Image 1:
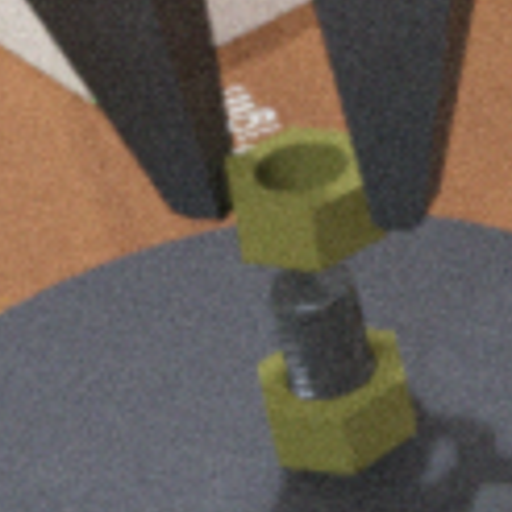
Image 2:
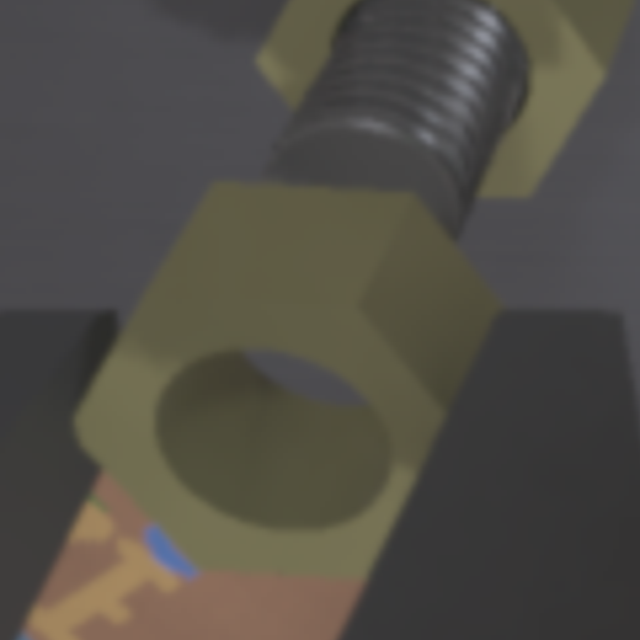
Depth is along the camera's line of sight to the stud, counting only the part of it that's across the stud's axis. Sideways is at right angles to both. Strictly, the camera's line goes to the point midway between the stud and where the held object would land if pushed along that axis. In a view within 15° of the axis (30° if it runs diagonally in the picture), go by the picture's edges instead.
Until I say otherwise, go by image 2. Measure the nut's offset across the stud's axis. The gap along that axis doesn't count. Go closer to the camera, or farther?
Closer.
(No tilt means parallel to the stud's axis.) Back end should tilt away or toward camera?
toward
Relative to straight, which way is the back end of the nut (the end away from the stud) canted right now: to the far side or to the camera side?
Far side
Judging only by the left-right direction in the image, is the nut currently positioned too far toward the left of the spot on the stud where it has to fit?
No
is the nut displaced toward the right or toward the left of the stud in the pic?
toward the right
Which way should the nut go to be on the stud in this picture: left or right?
left
